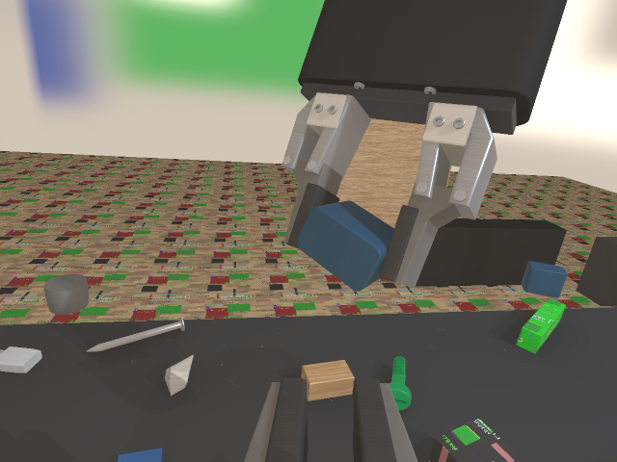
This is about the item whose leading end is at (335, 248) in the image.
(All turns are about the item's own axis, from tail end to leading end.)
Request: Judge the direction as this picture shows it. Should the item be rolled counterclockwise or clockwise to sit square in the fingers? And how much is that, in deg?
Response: 18° counterclockwise
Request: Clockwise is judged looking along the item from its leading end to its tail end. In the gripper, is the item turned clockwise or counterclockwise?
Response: Clockwise
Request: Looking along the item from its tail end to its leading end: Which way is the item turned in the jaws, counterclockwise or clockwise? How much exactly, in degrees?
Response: 18° counterclockwise
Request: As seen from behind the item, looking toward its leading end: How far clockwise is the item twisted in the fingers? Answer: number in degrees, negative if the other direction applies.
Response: -18
